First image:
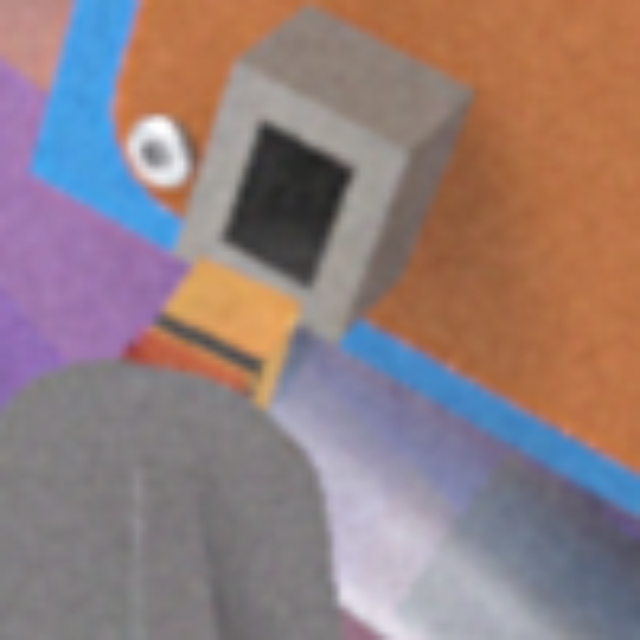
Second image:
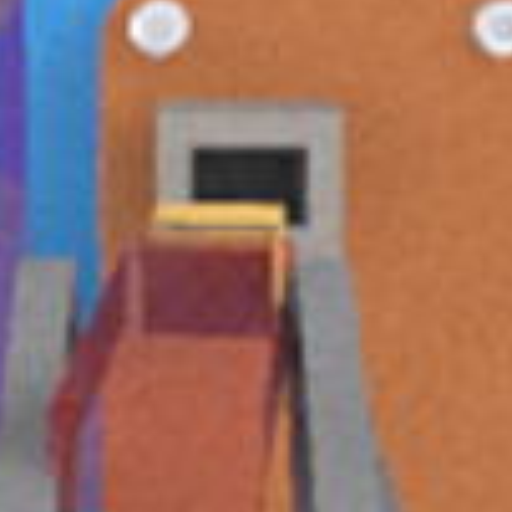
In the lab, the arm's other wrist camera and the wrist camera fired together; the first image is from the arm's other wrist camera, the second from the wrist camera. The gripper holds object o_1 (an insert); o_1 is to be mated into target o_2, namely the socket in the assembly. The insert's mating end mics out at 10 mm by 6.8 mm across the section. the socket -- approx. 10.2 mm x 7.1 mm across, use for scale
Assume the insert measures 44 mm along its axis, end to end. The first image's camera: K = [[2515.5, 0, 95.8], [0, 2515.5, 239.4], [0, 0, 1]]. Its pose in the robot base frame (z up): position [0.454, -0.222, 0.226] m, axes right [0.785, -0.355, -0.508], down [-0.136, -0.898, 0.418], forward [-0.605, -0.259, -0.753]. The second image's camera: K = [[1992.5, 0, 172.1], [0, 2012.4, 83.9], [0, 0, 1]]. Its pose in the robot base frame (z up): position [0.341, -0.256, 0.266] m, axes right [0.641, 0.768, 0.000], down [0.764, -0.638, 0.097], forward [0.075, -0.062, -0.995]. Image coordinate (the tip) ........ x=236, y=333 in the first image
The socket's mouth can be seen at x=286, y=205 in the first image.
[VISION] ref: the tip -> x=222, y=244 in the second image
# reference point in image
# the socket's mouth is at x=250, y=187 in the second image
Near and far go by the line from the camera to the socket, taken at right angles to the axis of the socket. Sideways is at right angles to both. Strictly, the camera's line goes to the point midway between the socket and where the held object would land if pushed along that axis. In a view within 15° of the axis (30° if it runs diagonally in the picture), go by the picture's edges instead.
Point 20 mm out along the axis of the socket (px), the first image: x=133, y=343
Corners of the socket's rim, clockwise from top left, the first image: x=261, y=117, x=356, y=168, x=311, y=291, x=219, y=240
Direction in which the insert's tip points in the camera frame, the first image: [0.43, -0.56, 0.71]
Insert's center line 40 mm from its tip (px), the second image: x=162, y=434
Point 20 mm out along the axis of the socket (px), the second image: x=260, y=226
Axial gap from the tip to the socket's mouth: 11 mm
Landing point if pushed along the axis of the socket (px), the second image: x=219, y=221
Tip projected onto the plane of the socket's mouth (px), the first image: x=313, y=258
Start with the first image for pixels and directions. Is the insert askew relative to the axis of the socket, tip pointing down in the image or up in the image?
Up
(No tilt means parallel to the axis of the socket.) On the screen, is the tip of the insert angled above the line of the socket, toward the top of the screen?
Yes
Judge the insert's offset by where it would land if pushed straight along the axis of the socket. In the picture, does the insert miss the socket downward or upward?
It misses downward in the picture.
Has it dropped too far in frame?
Yes
